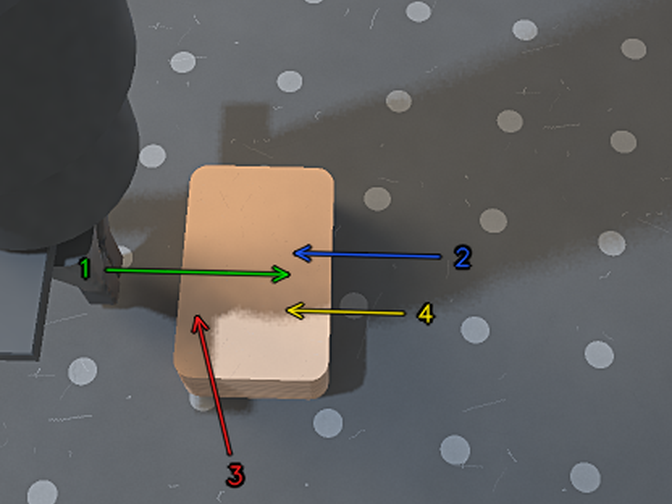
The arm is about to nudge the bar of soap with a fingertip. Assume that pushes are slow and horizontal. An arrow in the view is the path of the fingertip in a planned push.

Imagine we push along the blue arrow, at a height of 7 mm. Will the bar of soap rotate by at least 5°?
Yes.
